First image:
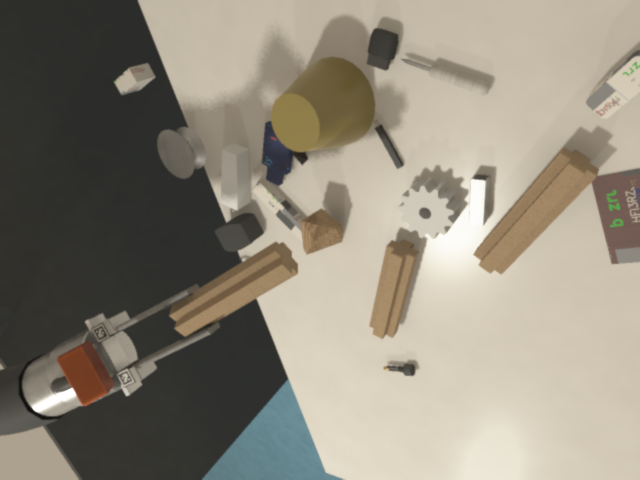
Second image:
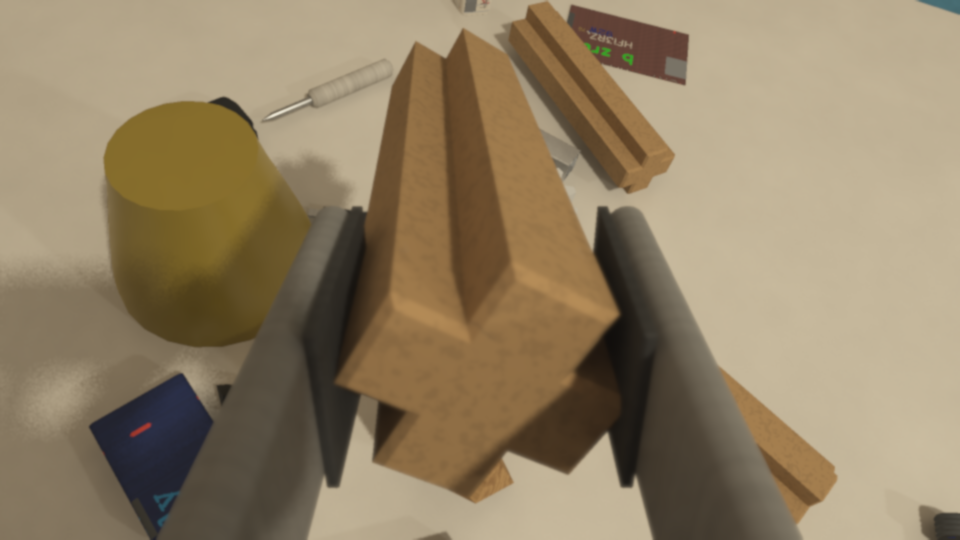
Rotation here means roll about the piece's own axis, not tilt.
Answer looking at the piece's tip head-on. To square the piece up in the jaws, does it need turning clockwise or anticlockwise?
clockwise

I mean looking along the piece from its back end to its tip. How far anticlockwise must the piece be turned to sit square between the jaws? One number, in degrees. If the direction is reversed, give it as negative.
+30.7

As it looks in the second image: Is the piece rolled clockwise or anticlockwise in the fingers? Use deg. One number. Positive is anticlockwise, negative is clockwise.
-30.7

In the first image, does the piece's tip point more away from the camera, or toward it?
toward
